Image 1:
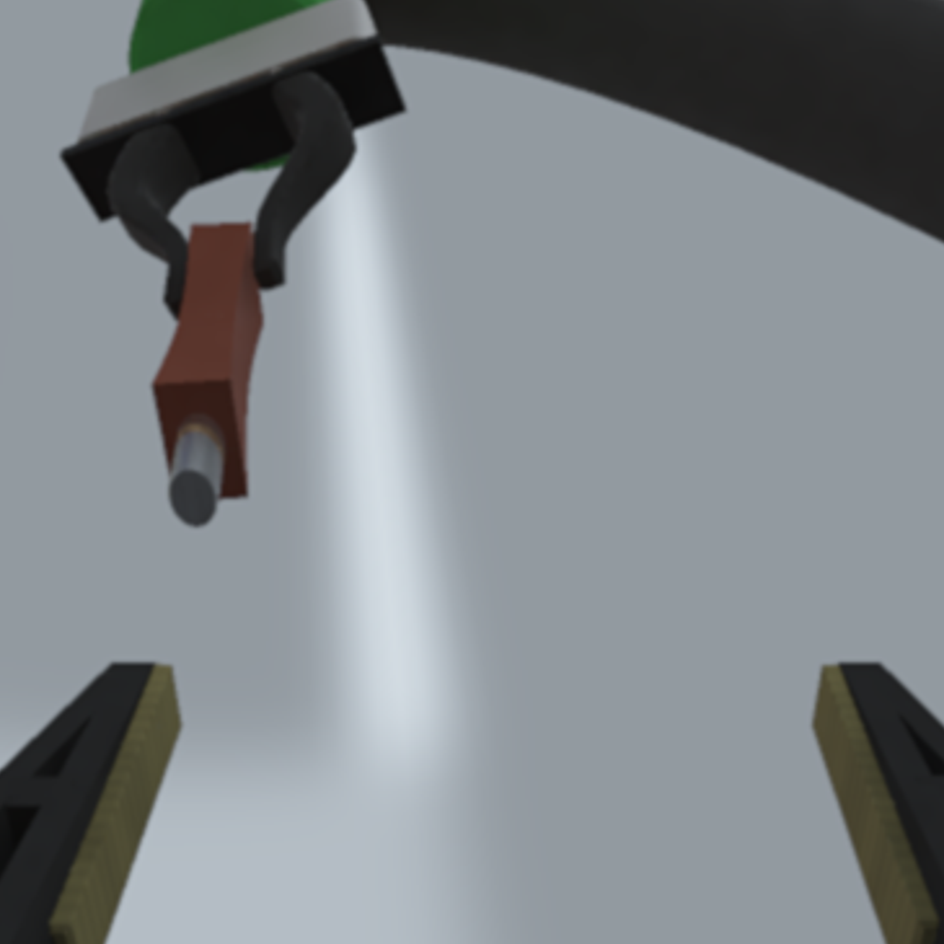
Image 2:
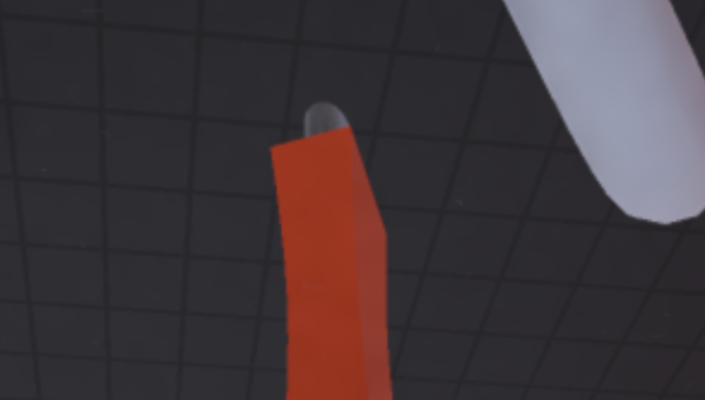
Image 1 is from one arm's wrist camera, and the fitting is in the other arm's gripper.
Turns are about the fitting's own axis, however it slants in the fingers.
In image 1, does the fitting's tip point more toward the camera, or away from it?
toward

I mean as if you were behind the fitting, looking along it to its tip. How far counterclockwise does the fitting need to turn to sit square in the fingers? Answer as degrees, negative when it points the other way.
-18
